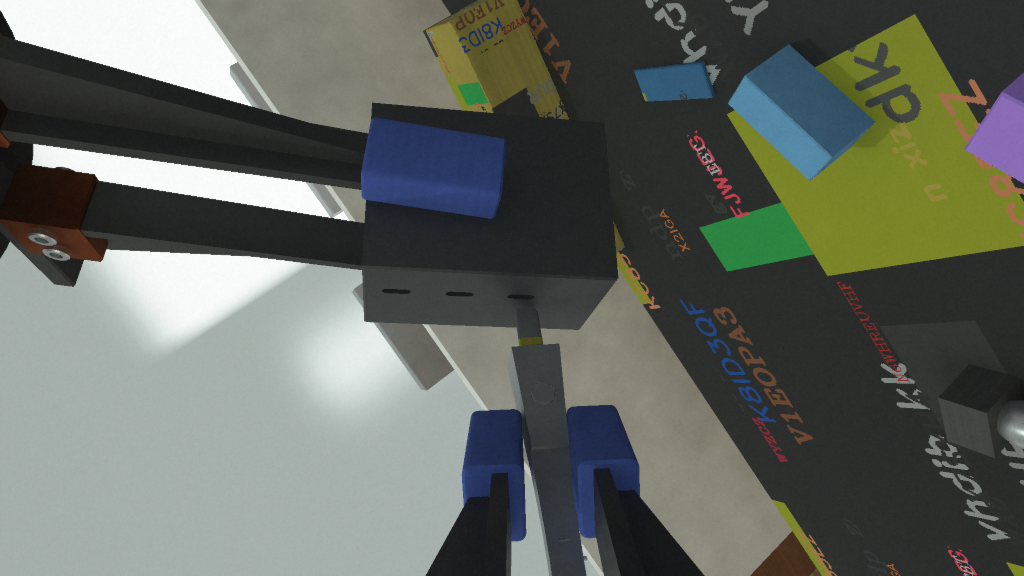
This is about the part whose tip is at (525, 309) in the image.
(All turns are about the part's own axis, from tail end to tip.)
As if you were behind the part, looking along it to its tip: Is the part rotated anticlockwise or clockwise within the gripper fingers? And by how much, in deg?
clockwise, 7°
